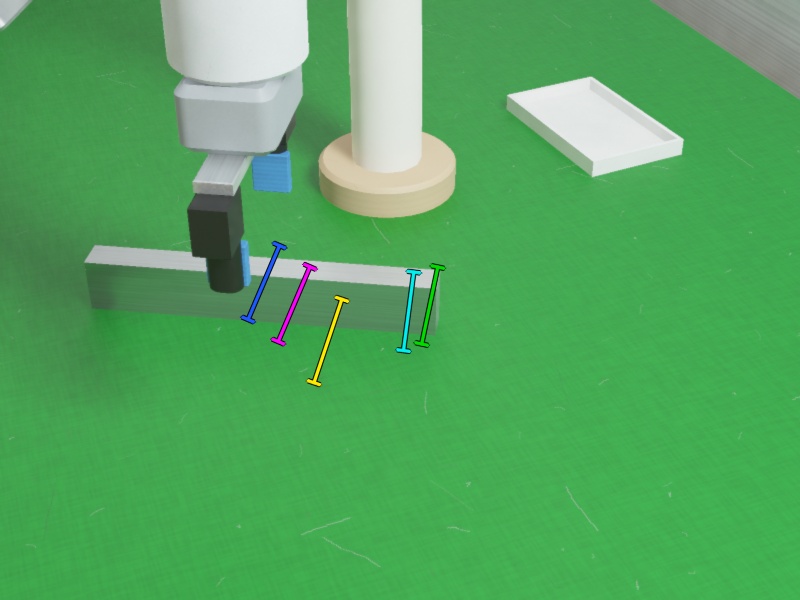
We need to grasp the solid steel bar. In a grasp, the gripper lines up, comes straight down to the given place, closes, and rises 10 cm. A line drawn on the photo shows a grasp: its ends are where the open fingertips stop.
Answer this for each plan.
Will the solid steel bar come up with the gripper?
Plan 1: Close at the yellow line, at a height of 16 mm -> No.
